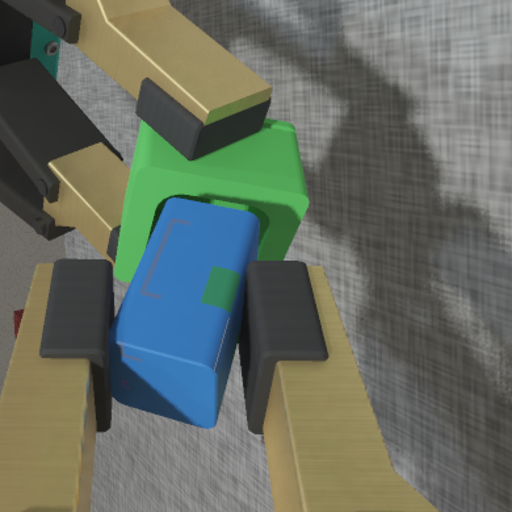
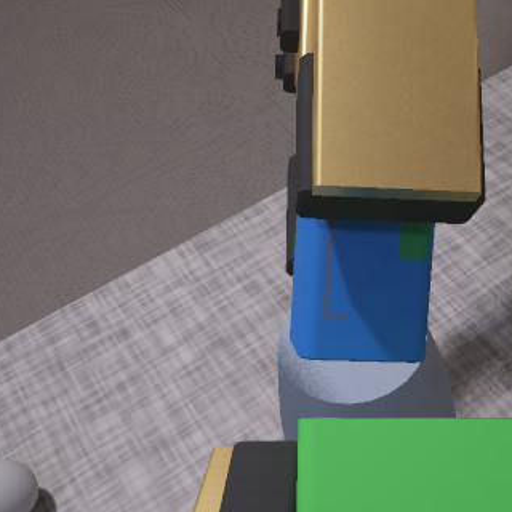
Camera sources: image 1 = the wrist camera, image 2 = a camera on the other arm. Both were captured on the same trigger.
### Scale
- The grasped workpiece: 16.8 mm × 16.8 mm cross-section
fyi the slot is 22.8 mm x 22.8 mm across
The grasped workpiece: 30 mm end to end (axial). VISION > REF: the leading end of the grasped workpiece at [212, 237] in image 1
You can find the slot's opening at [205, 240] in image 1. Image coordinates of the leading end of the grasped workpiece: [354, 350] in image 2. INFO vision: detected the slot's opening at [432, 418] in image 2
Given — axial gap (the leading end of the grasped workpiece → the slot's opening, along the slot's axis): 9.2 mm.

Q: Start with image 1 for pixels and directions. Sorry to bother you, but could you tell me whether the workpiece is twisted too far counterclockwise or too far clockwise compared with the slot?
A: Counterclockwise

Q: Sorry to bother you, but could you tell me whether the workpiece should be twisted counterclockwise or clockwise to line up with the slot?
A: Clockwise

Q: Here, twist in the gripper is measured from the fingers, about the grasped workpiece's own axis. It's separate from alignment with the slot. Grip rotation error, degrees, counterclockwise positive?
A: +3.3°

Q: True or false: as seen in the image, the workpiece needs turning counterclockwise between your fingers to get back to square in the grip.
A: False

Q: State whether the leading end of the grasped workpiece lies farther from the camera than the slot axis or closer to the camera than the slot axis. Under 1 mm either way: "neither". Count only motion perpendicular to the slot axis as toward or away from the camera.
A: Closer

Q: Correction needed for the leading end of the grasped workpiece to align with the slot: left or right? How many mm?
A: Left, 1 mm

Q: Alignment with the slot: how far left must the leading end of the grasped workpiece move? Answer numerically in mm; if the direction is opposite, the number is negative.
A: 1

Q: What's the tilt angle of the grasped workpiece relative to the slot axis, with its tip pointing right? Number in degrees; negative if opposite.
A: 14.9

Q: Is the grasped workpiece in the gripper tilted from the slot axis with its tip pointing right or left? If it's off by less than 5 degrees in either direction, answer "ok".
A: Right
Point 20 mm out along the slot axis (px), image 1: [205, 324]
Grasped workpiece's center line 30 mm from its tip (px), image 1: [160, 384]
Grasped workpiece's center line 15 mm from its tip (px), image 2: [361, 240]
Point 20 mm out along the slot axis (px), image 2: [431, 274]
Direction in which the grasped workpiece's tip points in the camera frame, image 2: [-0.07, 0.99, 0.09]
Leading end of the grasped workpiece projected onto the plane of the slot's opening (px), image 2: [353, 418]
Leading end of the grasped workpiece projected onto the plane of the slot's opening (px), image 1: [211, 201]

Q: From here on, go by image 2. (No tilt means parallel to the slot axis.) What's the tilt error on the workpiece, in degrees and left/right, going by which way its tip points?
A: 3.9° left

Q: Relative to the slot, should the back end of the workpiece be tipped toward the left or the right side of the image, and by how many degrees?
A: Toward the left side, 3.9 degrees
